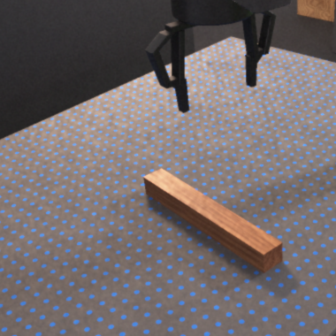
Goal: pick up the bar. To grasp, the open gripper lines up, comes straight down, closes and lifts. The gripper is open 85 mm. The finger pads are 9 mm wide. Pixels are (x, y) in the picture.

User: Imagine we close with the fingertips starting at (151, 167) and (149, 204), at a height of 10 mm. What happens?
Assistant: A finger catches its edge, and pushes it aside.
